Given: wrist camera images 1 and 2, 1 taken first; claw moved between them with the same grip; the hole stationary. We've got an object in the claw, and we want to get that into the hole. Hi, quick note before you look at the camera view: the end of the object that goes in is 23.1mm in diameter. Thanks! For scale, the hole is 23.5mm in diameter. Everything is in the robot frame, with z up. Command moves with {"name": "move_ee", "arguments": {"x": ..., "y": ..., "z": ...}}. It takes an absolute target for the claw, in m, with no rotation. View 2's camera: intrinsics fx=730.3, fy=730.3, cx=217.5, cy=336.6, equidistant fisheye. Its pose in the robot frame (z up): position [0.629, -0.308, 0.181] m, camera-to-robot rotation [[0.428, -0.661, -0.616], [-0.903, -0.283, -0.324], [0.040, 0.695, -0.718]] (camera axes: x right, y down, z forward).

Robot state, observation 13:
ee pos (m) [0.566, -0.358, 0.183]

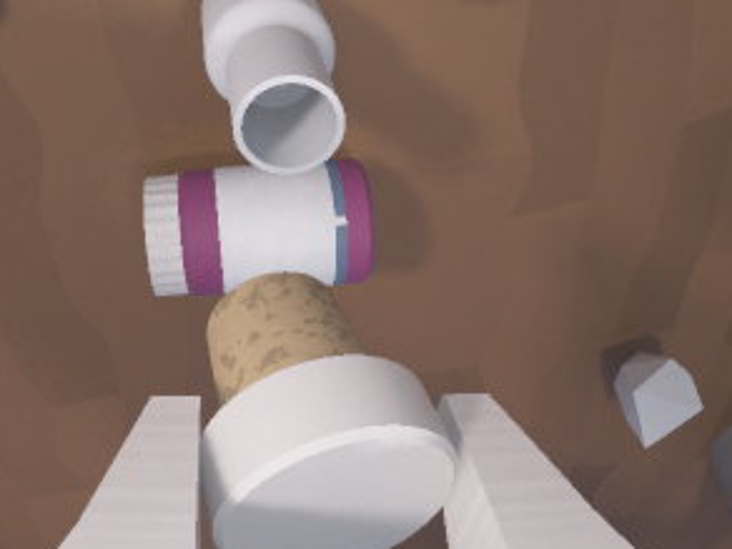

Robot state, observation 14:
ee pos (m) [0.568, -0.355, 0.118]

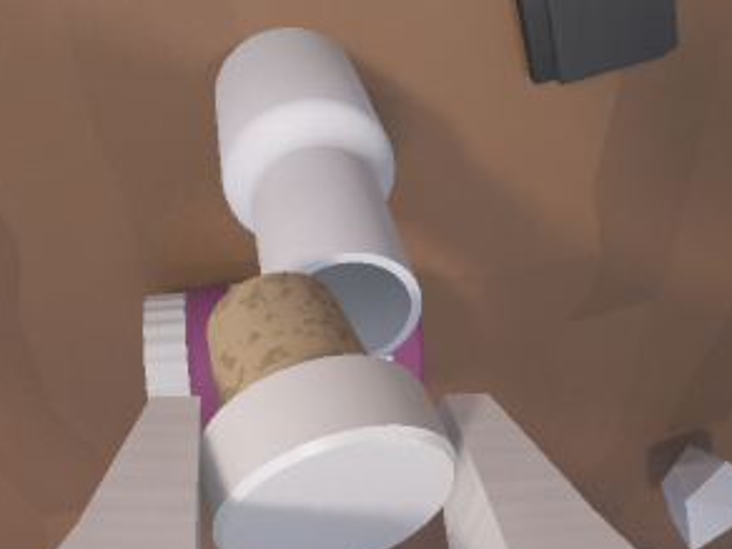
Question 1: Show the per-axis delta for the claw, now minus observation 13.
[0.002, 0.003, -0.065]

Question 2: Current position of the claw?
[0.568, -0.355, 0.118]
